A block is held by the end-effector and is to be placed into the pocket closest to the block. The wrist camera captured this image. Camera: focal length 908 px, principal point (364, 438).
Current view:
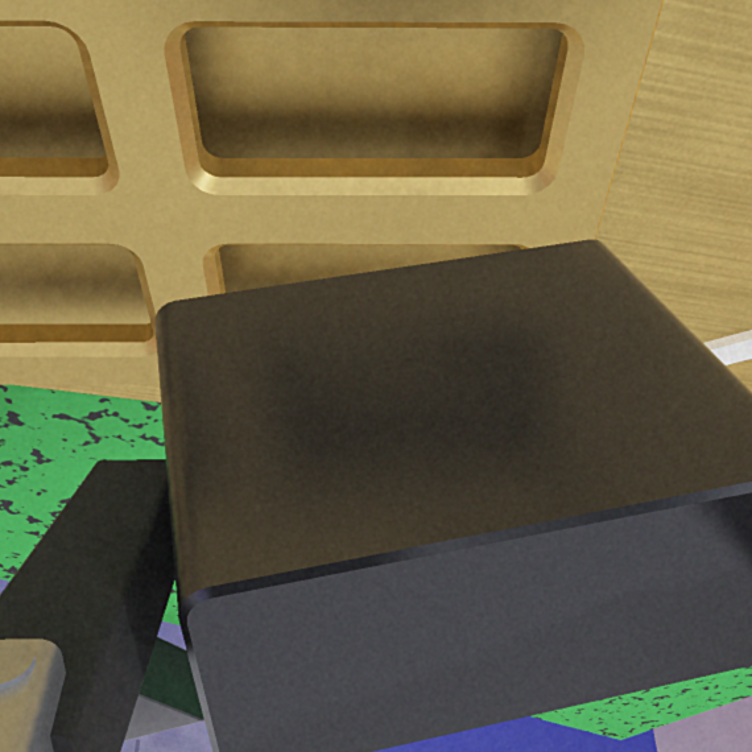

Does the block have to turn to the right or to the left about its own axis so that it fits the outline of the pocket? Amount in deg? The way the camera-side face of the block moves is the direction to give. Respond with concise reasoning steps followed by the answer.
Across its leading end, its midline runs from (175, 392) to (593, 324)
Matched to the pocket, that would run from (174, 388) to (592, 328)
So it's rolled about 1° to the left
=> 1 degree right

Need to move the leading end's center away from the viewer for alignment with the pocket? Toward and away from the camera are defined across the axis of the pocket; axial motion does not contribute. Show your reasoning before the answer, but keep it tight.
Leading end at (391, 357), pocket at (373, 116)
Gap along the axis ≈ 45.3 mm
Pushed straight in, it lands at (382, 134)
Its miss has a component of 18.5 px away from the viewer
Scale that way ≈ 5.64 px/mm
Offset = 18.5 / 5.64 = 3.3 mm
=> no

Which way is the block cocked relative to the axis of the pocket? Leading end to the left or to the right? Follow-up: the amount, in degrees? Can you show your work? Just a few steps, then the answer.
Leading end at (391, 357)
30 mm back along its center line: (464, 514)
If it were straight, that would be at (399, 572)
The difference has a component of 64.3 px to the right
At about 9.74 px/mm, that's 64.3 / 9.74 = 6.6 mm
Its back end leans asin(6.6 / 30) = 13° that way, so its leading end points to the left
=> 13 degrees left

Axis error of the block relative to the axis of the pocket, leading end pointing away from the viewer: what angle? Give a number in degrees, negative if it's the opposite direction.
17

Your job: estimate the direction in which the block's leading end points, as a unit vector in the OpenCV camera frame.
[-0.22, -0.59, 0.78]

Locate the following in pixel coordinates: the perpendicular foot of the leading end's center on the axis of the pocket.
(379, 340)

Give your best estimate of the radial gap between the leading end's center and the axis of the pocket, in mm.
3.5
